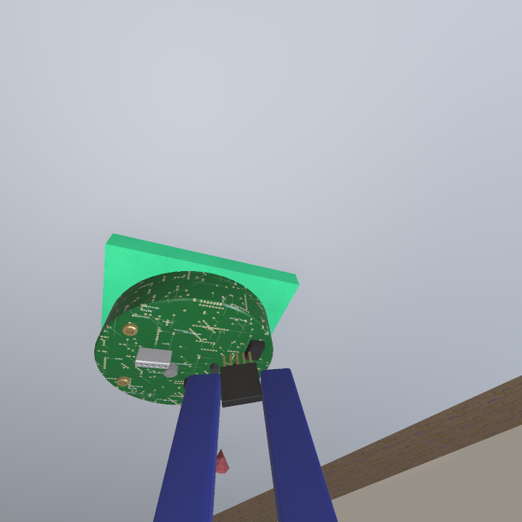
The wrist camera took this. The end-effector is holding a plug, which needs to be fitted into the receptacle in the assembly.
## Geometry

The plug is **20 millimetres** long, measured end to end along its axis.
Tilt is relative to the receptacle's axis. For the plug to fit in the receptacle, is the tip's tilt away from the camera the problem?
Yes
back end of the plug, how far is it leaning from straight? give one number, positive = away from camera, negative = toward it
-5°
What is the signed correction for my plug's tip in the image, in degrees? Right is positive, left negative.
2°
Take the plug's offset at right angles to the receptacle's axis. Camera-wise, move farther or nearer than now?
Farther
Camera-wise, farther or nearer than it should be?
Nearer
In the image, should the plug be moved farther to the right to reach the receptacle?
No
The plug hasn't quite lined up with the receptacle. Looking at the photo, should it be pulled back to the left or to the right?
It should be pulled back to the left.
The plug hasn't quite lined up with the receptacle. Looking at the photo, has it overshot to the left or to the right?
It has overshot to the right.
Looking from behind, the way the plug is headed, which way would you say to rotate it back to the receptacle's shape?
Clockwise.
